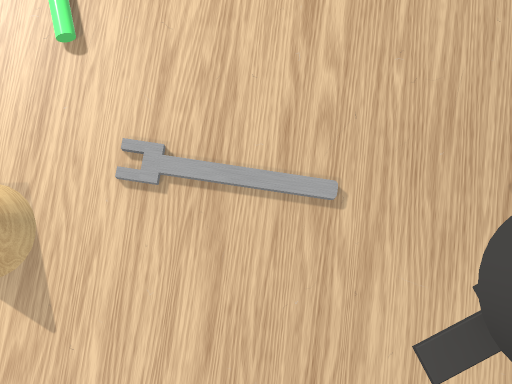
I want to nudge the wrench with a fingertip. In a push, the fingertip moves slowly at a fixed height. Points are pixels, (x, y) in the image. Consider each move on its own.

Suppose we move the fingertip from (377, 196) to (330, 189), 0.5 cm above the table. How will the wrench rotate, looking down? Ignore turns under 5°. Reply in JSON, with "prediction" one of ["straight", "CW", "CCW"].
{"prediction": "straight"}

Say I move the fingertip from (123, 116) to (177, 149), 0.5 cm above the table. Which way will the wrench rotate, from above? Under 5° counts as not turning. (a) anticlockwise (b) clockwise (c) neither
c

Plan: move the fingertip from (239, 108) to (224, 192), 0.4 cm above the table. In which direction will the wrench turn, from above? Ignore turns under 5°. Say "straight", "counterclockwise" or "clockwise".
clockwise
